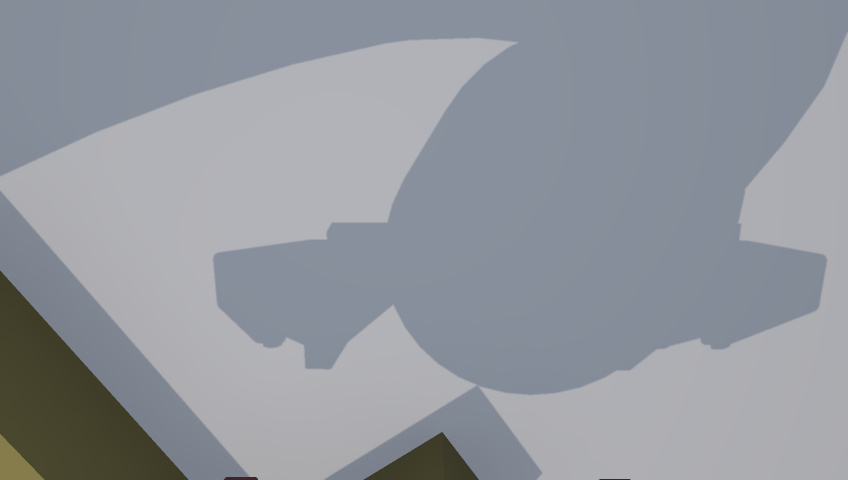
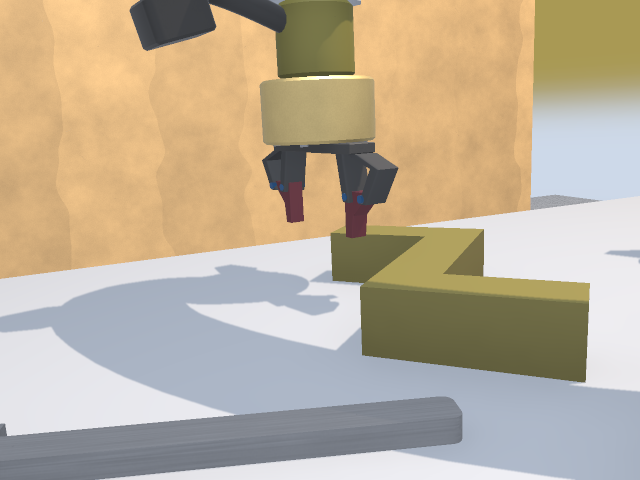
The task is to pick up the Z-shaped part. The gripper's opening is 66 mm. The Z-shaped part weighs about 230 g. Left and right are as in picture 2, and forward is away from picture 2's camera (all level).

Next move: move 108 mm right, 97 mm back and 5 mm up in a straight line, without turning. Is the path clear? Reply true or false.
true
